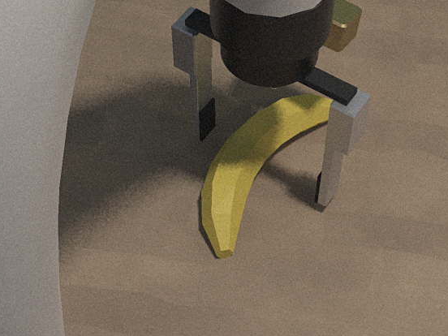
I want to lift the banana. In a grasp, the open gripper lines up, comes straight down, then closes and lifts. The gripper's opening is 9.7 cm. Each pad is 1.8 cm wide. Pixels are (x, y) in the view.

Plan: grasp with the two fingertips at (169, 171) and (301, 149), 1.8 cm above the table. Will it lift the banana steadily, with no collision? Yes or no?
No
